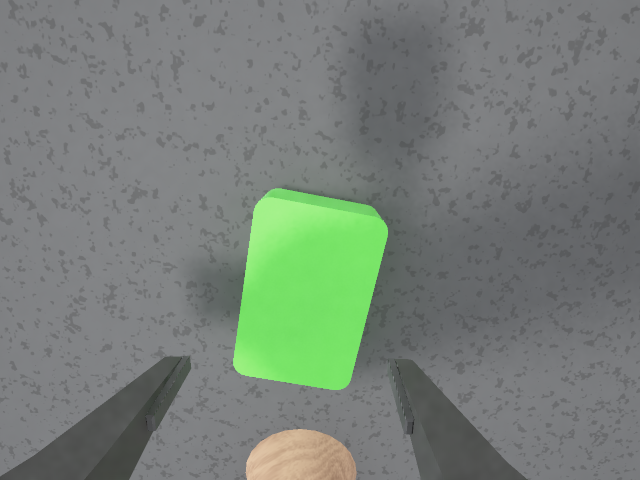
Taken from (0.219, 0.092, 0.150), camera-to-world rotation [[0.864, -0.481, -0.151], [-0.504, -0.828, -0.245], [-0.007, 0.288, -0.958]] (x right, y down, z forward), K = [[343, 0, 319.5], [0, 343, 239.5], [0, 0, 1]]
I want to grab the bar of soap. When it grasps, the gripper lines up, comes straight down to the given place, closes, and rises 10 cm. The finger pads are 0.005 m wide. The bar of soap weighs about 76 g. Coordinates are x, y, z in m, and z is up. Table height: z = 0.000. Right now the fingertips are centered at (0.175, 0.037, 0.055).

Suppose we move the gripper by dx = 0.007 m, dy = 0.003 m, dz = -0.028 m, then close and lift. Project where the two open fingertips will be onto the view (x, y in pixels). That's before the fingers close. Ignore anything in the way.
(227, 303) and (386, 305)

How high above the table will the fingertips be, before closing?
0.027 m

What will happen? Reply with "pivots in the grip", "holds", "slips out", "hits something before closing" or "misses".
misses
